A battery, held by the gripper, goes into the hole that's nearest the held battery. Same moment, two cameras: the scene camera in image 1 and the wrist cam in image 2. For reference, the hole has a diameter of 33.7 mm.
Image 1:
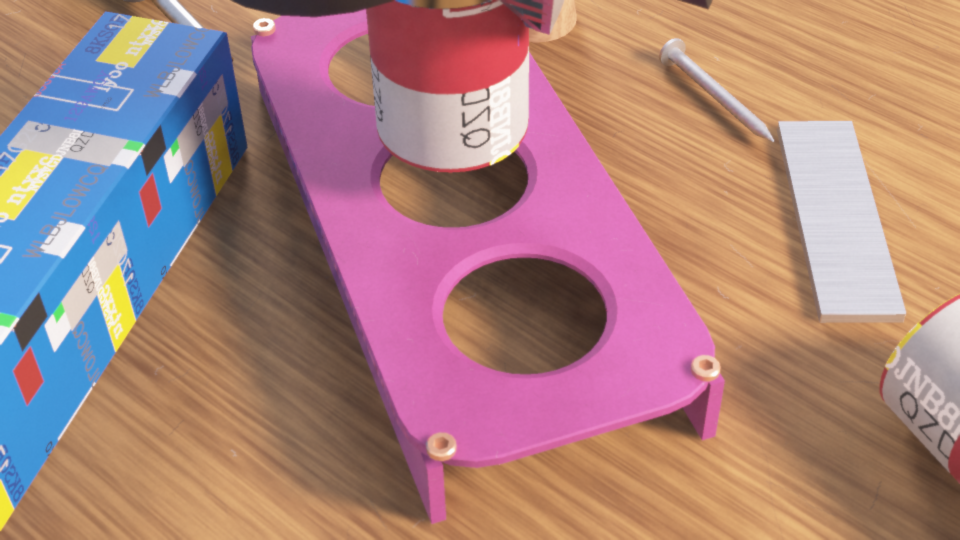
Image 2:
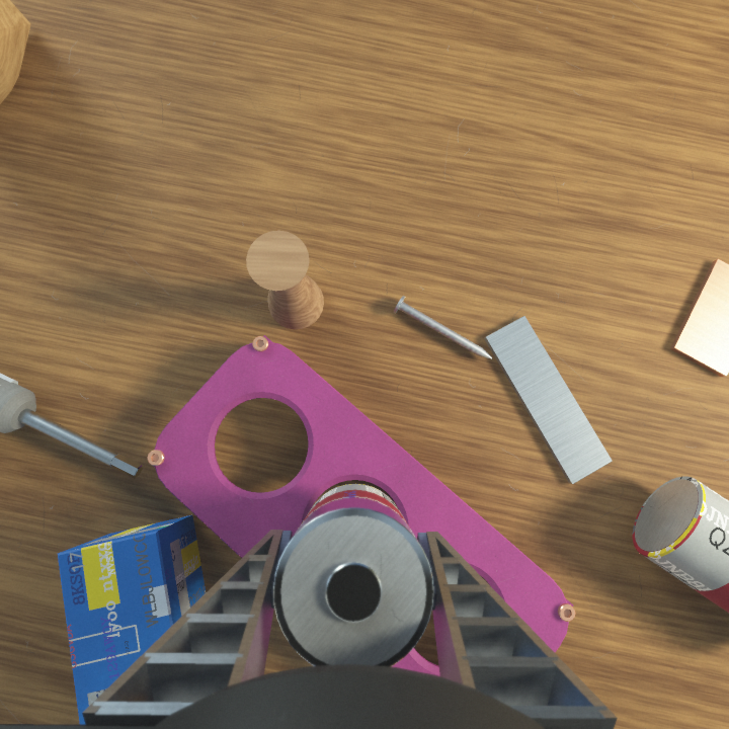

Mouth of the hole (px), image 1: (453, 172)
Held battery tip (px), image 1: (452, 123)
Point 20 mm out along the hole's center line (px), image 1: (450, 102)
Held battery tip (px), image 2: (354, 536)
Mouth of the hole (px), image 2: (354, 529)
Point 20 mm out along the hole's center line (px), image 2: (354, 540)
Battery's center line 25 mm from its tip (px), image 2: (354, 552)
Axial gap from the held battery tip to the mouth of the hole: 13.9 mm
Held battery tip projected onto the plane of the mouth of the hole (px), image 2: (354, 528)
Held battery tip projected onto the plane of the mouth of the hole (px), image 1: (454, 171)
